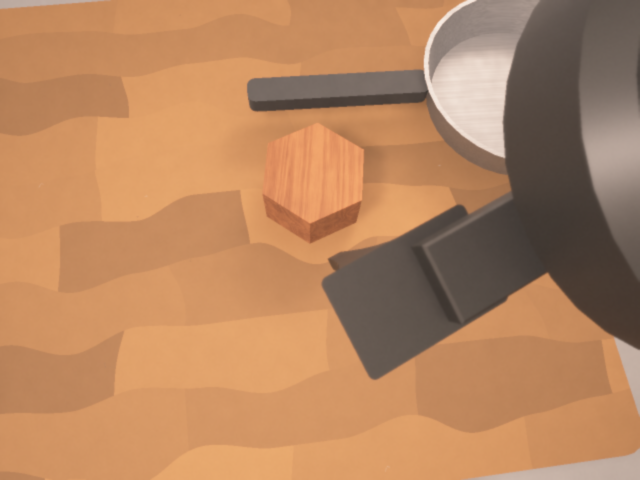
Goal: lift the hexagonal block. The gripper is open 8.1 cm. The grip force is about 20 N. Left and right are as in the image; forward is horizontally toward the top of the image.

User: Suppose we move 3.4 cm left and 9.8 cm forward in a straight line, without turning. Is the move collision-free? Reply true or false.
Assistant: true
